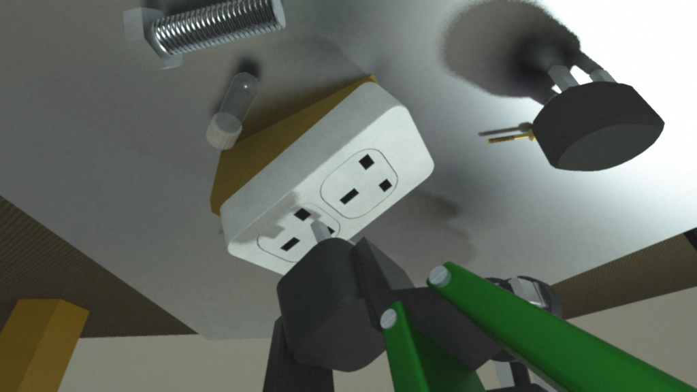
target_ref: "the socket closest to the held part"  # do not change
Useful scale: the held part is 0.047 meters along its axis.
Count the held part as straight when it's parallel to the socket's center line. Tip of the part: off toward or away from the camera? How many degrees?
Away, 10°
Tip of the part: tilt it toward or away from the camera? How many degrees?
Toward, 10°
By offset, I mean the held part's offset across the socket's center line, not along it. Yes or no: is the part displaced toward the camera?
Yes
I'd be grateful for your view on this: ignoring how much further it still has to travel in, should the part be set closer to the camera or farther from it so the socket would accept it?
farther
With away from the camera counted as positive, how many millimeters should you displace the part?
2 mm
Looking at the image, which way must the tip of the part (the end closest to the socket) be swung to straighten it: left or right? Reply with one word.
left
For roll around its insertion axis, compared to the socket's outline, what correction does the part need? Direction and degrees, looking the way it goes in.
Clockwise 6°
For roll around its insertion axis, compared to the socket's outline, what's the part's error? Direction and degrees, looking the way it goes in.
Counterclockwise 6°
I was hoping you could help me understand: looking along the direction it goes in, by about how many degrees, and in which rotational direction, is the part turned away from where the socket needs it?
6° counterclockwise
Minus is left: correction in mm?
-6 mm
